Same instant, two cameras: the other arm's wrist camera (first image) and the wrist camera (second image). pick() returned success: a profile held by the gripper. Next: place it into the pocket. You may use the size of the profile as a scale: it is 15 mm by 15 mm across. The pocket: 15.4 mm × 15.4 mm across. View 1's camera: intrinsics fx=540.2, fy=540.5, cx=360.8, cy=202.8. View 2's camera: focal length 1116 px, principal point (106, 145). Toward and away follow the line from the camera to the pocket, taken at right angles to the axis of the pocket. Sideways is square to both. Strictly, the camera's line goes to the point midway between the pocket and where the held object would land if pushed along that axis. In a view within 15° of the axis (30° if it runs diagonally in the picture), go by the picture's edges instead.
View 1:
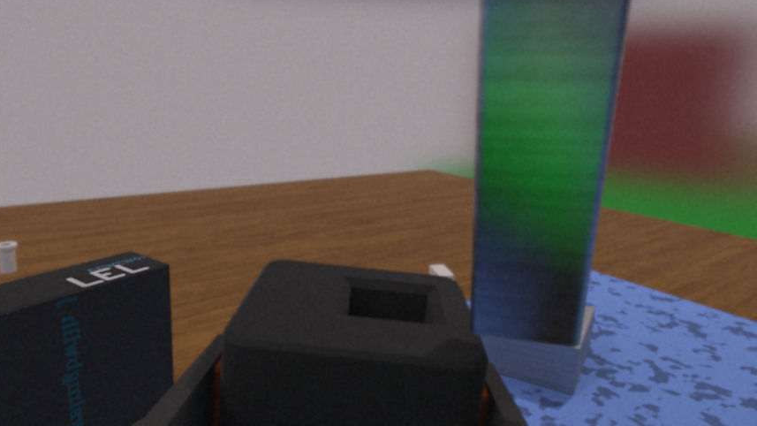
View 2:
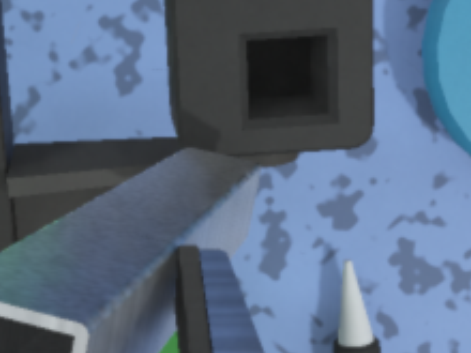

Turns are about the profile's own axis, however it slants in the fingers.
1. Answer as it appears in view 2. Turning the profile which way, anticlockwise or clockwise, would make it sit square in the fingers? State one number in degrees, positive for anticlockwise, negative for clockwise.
11

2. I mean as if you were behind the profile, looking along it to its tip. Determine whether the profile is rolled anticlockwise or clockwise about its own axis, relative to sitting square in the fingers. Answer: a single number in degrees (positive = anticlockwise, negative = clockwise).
-11

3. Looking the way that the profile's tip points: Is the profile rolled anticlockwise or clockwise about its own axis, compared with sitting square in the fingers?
clockwise

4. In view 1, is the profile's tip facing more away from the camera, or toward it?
away
